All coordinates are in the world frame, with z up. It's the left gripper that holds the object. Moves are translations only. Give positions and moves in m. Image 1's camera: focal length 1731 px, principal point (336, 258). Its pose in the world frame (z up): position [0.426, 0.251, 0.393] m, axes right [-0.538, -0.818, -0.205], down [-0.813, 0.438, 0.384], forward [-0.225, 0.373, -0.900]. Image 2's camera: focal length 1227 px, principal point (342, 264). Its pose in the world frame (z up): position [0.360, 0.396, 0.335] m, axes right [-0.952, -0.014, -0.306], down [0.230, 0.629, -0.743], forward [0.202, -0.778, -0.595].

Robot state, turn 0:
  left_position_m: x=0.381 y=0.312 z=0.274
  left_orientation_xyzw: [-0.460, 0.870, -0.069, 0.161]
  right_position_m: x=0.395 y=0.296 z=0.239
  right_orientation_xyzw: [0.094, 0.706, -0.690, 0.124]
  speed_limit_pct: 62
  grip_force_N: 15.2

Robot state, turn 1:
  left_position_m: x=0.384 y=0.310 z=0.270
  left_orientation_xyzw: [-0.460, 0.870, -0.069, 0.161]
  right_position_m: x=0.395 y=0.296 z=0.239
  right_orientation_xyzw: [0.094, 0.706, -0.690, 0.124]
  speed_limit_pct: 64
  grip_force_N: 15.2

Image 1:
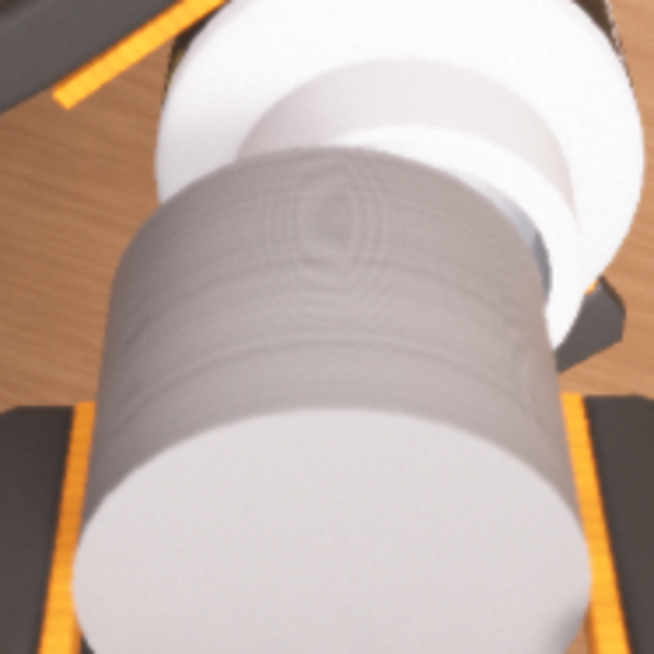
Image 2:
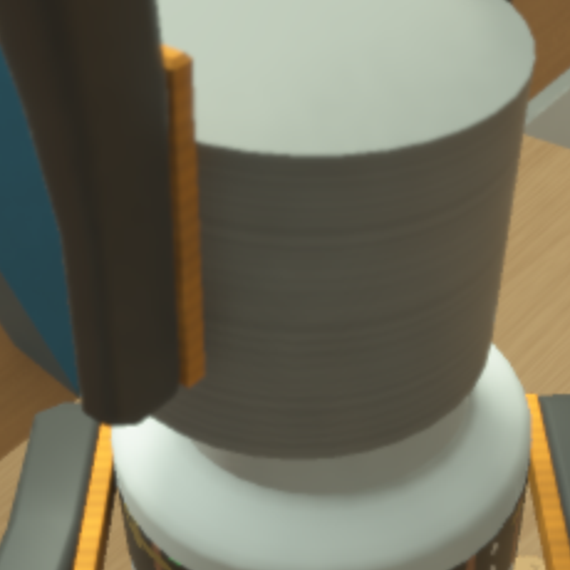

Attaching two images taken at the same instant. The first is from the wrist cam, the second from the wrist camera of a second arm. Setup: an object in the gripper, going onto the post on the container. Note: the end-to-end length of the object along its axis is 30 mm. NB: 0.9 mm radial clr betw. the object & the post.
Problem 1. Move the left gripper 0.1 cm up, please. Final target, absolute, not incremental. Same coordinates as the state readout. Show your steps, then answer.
Now at x=0.384 y=0.310 z=0.270
Move by x=0.000 y=0.000 z=0.001
x: 0.384 + 0.000 = 0.384
y: 0.310 + 0.000 = 0.310
z: 0.270 + 0.001 = 0.271
Answer: x=0.384 y=0.310 z=0.271
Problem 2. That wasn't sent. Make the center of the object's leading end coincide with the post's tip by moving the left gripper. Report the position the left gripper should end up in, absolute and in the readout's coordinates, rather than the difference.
x=0.383 y=0.304 z=0.267
